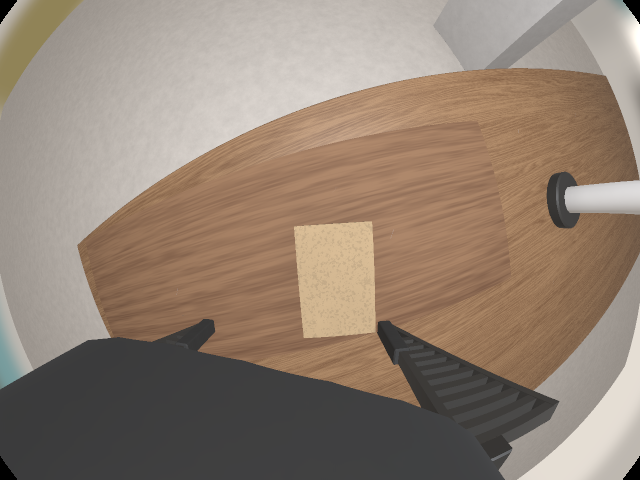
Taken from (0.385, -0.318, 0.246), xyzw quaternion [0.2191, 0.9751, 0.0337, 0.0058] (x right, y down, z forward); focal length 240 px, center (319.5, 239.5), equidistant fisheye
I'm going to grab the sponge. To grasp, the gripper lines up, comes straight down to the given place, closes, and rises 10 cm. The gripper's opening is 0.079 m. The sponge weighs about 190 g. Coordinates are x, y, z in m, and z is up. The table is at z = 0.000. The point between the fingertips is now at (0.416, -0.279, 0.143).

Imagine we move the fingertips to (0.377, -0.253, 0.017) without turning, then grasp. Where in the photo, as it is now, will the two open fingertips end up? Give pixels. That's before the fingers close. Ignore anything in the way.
(314, 281) and (392, 279)

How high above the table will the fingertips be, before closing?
0.017 m

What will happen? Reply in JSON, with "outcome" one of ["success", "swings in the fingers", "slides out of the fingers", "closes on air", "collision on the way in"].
{"outcome": "collision on the way in"}
